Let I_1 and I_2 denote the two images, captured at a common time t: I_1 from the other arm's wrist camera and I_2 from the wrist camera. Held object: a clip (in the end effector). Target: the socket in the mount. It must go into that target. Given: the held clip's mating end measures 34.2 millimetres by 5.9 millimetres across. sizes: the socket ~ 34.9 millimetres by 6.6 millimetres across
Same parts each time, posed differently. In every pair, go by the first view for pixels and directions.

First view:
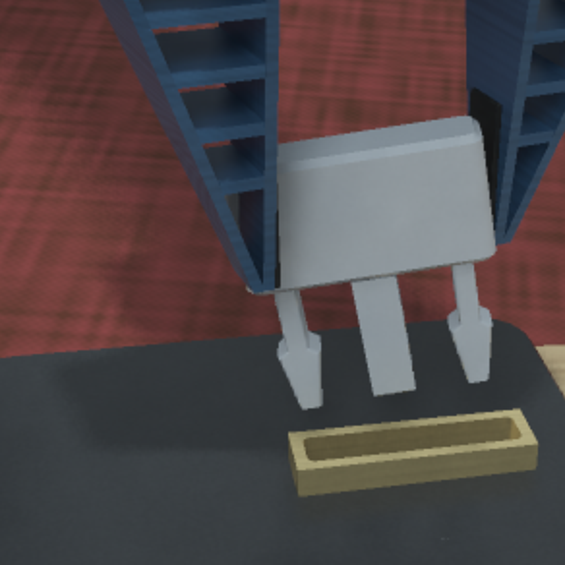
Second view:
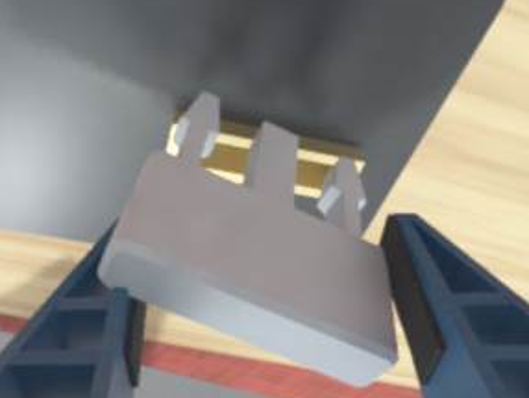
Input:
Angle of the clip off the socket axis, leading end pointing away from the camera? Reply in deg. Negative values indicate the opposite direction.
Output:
+3
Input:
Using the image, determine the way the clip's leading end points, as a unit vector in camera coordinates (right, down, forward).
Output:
[0.12, 0.79, 0.60]

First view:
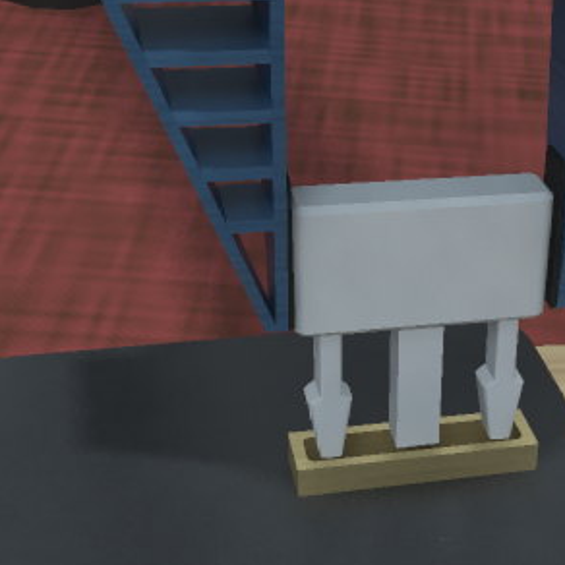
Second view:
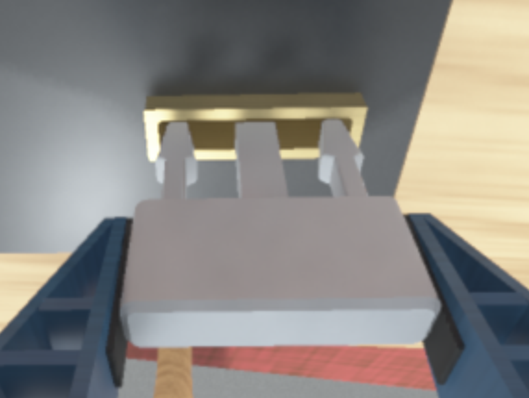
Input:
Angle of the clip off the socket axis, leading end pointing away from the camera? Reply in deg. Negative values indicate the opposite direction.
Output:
0
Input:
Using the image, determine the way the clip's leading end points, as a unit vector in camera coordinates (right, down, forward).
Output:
[-0.05, 0.83, 0.56]

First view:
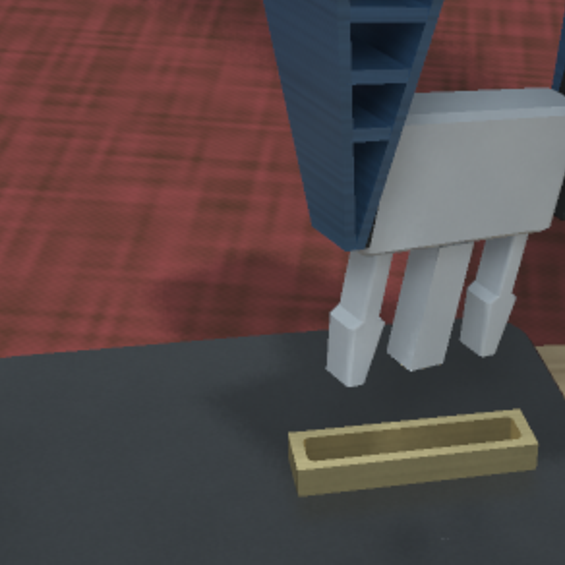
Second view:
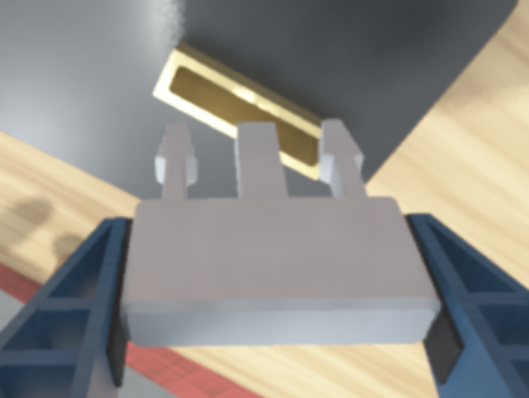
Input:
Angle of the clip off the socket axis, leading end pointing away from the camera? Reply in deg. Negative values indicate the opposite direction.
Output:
-2
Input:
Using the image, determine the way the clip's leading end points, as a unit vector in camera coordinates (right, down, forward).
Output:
[-0.23, 0.82, 0.52]
